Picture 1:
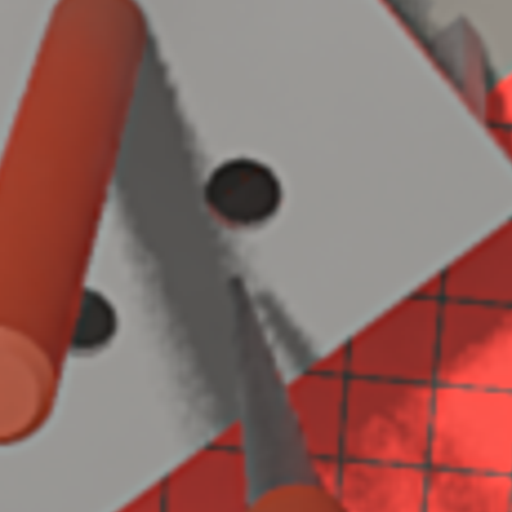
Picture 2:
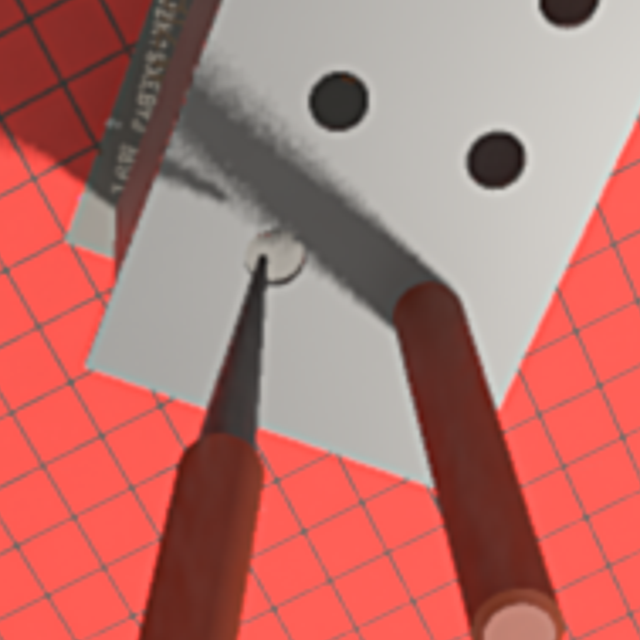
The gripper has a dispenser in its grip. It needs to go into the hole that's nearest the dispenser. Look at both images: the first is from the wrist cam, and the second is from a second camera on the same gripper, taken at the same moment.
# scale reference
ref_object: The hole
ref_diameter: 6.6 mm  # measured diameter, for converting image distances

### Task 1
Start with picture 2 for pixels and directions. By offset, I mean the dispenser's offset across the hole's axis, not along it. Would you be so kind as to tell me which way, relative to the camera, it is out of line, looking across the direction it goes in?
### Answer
Toward the camera

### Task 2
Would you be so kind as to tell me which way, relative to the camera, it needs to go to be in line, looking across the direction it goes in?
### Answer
Away from the camera

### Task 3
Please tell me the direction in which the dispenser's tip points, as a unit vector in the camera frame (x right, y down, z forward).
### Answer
[0.12, -0.57, 0.81]

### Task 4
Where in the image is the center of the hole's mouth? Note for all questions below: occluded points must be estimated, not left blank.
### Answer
(274, 258)

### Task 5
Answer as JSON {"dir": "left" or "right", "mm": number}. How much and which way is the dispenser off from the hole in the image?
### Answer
{"dir": "left", "mm": 1.3}

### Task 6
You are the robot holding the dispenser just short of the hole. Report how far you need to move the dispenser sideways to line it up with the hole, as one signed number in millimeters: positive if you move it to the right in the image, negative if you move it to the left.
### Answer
+1.3 mm

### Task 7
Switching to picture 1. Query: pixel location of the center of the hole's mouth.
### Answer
(243, 195)

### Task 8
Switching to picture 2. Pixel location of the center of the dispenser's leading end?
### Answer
(262, 259)

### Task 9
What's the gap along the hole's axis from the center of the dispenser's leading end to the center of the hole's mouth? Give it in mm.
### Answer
10.3 mm

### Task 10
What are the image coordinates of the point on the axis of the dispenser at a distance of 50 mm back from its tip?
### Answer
(219, 480)

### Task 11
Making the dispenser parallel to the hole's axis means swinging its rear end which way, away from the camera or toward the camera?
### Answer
Toward

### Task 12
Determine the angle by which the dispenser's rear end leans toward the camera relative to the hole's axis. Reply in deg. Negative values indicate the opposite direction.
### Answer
-2.6

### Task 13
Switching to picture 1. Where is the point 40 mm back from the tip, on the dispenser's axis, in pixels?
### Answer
(284, 484)

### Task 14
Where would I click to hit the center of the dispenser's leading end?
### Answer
(236, 282)

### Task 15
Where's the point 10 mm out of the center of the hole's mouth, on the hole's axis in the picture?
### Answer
(237, 236)

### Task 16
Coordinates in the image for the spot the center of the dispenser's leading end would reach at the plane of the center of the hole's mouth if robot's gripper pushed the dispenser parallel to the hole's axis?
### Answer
(242, 238)

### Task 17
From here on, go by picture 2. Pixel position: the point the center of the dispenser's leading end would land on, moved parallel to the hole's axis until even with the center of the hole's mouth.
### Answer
(258, 228)

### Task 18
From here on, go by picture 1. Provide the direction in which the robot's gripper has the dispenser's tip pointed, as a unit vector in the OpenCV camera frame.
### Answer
[-0.13, -0.52, 0.84]

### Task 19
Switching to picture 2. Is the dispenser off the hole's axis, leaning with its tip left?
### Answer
No

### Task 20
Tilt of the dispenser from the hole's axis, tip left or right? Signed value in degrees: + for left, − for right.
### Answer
-7.3

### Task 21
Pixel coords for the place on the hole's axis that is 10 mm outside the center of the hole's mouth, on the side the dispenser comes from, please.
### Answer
(279, 289)
